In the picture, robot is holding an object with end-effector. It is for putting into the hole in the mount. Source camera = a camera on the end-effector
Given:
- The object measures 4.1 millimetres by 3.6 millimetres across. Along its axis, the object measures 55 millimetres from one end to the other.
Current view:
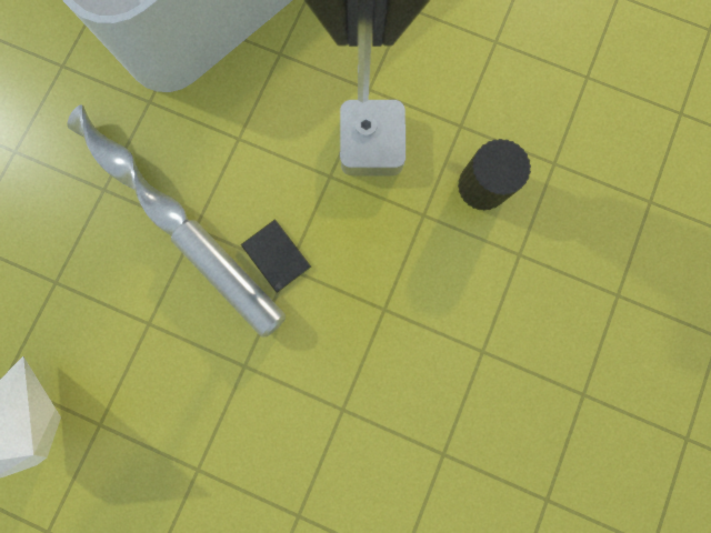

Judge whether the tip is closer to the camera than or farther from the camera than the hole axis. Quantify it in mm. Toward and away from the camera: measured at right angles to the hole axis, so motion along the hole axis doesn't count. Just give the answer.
2 mm farther
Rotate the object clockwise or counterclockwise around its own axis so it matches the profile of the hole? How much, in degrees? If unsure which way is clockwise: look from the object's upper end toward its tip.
0°
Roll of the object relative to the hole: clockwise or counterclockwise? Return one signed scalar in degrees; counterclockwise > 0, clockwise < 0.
0
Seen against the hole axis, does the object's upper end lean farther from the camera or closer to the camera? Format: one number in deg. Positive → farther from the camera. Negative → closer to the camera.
0
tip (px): (363, 97)
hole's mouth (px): (366, 124)
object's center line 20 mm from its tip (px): (364, 61)
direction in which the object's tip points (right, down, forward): [0.00, 0.12, 0.99]
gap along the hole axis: 15 mm
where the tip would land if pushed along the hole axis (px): (362, 119)
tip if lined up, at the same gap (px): (367, 103)
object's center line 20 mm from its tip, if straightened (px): (364, 61)
